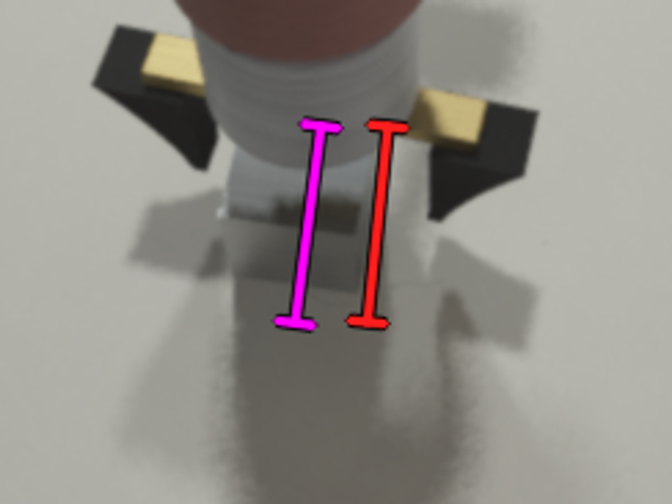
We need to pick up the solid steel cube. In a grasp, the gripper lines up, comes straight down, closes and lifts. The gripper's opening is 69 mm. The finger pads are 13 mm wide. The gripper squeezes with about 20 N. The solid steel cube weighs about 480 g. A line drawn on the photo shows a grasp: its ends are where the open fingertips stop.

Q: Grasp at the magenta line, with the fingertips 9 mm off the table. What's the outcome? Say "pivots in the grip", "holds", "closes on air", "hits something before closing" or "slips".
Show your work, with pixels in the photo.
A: Open fingertips: (294, 323) and (321, 126)
Way in: clear.
The fingers overlap it by 31 mm from their tips.
Width at the pads: 40 mm
Once gripped, the pads press on it head-on.
Weight: about 480 g
Center of mass: (303, 198), 1 mm horizontally from the middle of where it's gripped
The pads can hold that.
Answer: holds
